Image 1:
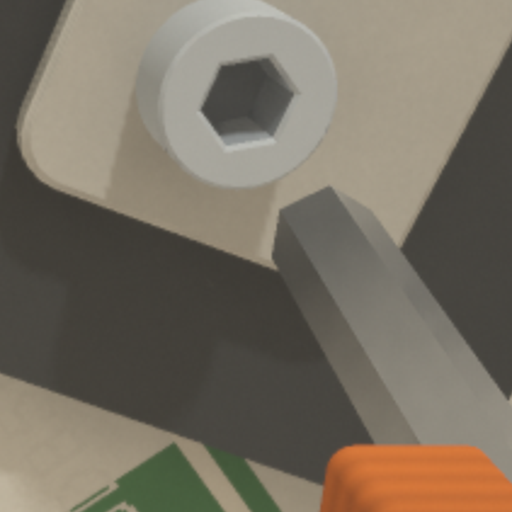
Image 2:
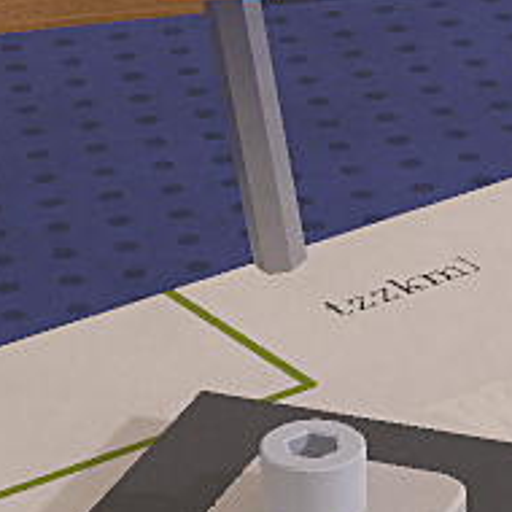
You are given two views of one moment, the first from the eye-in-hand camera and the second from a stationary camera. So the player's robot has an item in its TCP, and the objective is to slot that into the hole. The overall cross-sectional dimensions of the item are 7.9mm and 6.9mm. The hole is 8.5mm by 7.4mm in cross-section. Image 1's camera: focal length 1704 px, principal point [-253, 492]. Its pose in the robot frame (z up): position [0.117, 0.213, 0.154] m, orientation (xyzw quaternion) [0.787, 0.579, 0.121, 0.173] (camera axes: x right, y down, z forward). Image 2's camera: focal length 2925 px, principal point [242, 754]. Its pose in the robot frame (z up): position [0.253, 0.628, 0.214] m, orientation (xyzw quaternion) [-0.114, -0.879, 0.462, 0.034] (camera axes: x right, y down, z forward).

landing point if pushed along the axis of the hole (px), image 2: [288, 438]
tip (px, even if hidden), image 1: [319, 231]
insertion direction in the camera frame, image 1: [0.01, -0.41, 0.91]
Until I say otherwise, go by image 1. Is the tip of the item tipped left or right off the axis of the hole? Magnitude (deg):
1.0° right
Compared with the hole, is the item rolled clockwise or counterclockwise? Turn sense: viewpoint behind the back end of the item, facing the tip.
counterclockwise
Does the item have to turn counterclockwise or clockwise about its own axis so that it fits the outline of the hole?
clockwise
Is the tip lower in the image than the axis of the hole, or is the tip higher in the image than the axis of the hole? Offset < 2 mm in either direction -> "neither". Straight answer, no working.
lower
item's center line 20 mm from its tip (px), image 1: [396, 352]
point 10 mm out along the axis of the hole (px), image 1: [278, 127]
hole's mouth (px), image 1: [248, 103]
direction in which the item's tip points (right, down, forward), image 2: [0.18, 0.82, 0.54]
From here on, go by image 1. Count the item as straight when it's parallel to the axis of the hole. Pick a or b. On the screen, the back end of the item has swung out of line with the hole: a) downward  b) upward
a
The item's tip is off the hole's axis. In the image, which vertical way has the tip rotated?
Up
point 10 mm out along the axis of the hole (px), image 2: [310, 385]
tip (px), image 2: [281, 264]
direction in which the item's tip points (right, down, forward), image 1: [0.03, -0.53, 0.85]
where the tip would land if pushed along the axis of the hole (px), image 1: [225, 144]
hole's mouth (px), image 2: [312, 443]
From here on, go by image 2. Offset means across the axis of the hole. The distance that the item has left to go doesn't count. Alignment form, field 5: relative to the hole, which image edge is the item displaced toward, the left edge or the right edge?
Left edge
